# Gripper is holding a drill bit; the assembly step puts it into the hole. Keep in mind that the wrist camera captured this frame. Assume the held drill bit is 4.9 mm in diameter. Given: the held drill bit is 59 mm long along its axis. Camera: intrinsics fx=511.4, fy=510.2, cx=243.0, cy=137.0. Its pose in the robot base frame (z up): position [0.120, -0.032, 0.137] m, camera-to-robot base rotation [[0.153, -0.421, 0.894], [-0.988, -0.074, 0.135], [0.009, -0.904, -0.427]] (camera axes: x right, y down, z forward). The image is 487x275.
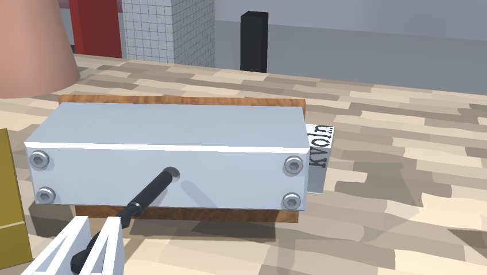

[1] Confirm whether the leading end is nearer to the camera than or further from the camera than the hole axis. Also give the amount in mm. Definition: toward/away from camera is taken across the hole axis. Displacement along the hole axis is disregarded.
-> nearer, 2 mm

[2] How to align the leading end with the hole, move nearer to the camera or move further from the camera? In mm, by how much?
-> further, 2 mm

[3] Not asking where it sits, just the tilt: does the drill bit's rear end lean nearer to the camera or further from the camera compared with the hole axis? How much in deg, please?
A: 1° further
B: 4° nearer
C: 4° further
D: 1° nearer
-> B

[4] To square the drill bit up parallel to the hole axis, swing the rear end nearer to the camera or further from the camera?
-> further

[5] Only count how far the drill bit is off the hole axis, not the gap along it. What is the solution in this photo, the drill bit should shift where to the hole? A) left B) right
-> B

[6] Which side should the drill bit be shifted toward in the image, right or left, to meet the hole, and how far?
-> Right, 1 mm

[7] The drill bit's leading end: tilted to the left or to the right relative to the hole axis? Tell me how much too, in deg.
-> right, 13°

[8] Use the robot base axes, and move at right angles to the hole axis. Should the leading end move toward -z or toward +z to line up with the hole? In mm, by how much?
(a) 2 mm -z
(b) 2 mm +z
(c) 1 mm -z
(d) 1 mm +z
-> a

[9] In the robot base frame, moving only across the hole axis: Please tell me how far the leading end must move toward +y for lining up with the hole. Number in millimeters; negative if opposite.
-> -1

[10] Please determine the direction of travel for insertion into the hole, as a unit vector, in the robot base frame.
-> [0.99, 0.12, 0.00]

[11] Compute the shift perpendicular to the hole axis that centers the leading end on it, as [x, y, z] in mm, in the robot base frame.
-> [0.1, -0.5, -2.3]

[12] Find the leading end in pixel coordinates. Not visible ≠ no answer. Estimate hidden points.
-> x=166, y=177

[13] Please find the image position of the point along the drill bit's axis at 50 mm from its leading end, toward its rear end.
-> x=94, y=248

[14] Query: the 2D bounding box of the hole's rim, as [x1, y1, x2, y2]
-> [161, 166, 180, 182]

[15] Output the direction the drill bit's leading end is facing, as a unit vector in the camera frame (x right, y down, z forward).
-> [0.22, -0.29, 0.93]

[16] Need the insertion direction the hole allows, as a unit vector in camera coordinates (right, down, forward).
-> [0.03, -0.43, 0.90]

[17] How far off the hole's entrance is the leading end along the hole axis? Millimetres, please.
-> 6 mm

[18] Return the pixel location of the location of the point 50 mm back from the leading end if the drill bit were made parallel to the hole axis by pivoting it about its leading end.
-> x=134, y=274

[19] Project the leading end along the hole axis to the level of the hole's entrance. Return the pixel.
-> x=169, y=169
